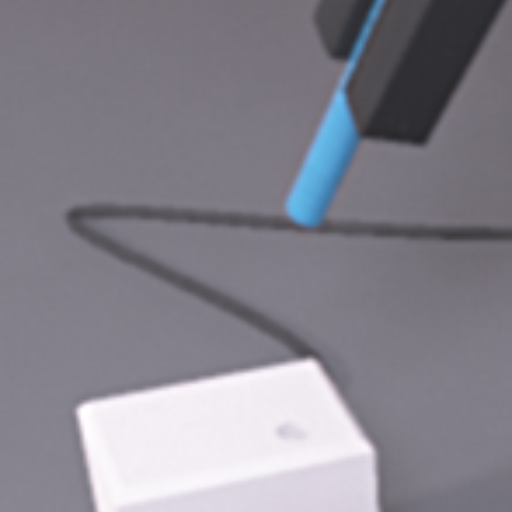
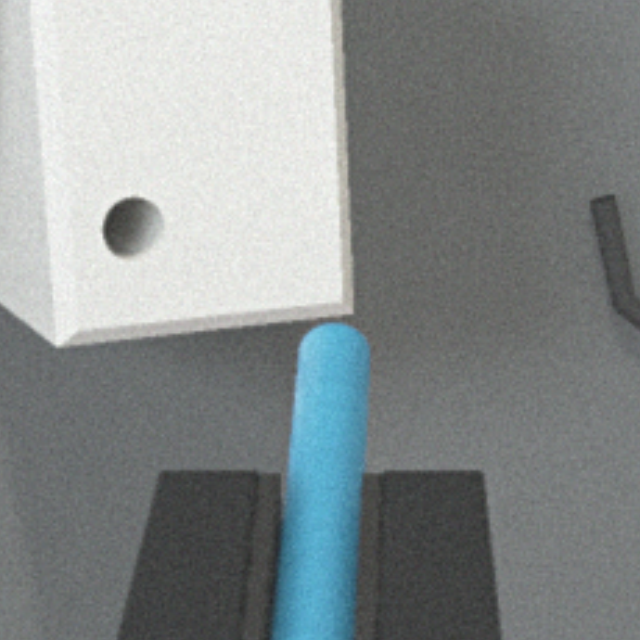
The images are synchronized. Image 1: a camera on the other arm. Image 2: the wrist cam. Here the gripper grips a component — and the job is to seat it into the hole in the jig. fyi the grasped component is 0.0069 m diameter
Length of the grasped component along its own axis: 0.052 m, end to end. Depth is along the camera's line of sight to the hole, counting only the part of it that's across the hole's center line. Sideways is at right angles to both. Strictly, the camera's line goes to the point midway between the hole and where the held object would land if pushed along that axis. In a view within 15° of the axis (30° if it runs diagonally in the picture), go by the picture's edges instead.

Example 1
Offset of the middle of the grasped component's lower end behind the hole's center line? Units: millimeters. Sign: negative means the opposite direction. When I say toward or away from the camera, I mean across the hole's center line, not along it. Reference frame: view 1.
10.5

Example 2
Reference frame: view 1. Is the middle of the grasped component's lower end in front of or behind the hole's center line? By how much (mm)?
Behind, 10.5 mm

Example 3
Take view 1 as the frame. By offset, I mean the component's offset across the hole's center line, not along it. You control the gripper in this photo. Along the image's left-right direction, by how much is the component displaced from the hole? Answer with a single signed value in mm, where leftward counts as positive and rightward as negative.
-5.3 mm

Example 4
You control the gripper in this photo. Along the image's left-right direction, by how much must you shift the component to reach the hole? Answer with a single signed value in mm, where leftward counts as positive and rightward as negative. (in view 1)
+5.3 mm

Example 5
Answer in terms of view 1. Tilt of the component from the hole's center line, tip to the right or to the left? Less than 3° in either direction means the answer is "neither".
Left

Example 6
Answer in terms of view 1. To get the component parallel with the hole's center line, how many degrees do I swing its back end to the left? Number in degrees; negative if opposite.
23.0

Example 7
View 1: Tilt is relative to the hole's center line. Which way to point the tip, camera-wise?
Toward the camera.
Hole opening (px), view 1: (294, 430)
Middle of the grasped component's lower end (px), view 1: (305, 211)
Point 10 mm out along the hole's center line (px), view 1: (290, 383)
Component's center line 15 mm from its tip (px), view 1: (335, 146)
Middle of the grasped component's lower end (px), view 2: (335, 354)
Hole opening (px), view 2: (133, 229)
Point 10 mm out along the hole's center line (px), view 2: (159, 242)
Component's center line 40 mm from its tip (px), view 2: (317, 603)
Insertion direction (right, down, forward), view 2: [-0.39, -0.24, 0.89]
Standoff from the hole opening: 37.8 mm
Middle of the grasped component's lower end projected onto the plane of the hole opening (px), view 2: (216, 291)
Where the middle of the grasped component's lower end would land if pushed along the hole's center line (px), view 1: (320, 399)
